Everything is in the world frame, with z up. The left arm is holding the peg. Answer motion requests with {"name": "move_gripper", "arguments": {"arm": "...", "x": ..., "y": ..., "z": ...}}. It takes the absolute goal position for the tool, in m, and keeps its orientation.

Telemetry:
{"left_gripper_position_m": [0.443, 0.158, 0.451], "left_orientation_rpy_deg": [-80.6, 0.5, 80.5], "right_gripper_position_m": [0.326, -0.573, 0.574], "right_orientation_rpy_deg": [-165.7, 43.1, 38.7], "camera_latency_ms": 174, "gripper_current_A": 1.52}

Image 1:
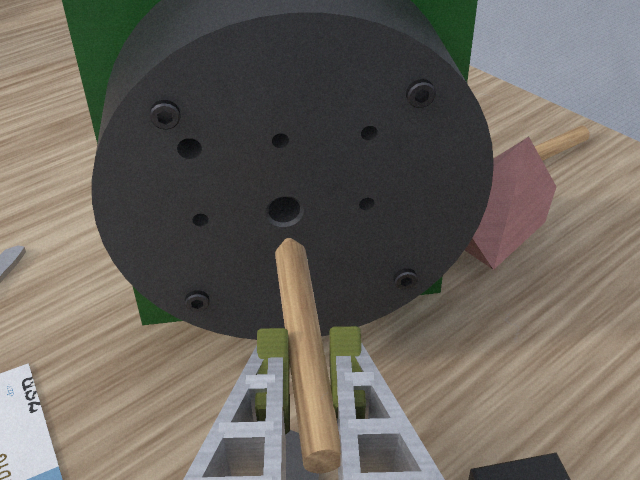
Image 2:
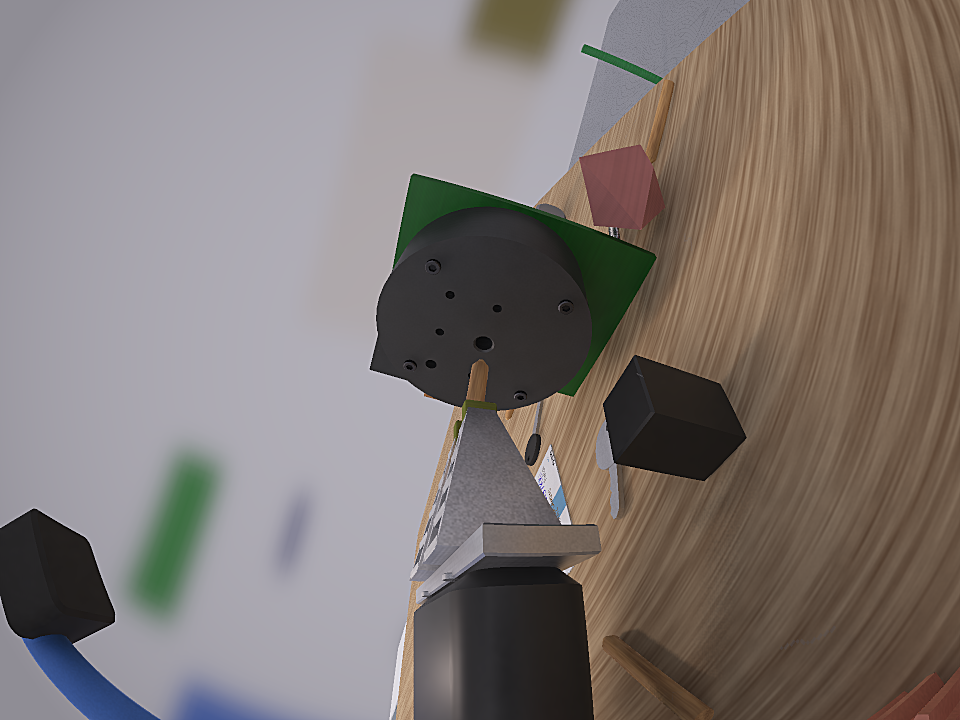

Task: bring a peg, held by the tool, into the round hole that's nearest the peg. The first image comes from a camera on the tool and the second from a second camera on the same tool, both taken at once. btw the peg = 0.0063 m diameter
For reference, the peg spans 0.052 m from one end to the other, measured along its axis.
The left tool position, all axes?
[0.443, 0.158, 0.451]
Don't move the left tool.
{"name": "move_gripper", "arguments": {"arm": "left", "x": 0.443, "y": 0.158, "z": 0.451}}
